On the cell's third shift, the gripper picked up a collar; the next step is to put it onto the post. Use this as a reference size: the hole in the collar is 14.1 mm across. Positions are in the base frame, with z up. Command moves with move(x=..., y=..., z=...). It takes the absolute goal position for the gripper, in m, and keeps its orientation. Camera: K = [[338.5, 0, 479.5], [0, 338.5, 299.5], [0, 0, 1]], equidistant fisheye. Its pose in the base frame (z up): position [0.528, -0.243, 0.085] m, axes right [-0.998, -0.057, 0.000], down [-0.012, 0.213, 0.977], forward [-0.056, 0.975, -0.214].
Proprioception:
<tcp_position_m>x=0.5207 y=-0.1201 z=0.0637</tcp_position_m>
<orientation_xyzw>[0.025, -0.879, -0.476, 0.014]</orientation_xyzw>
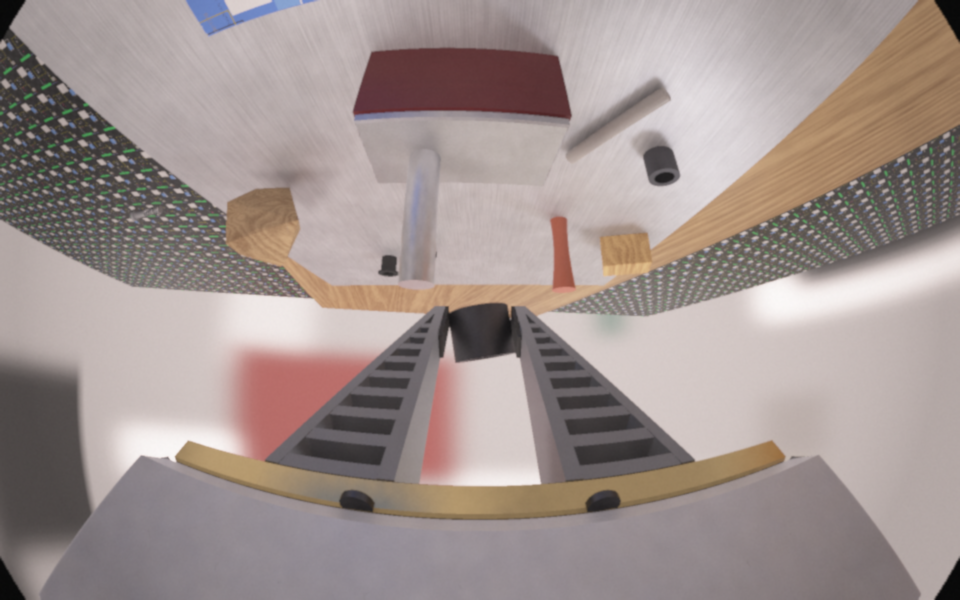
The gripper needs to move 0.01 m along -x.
move(x=0.5107, y=-0.1201, z=0.0637)

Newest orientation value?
[0.025, -0.879, -0.476, 0.014]
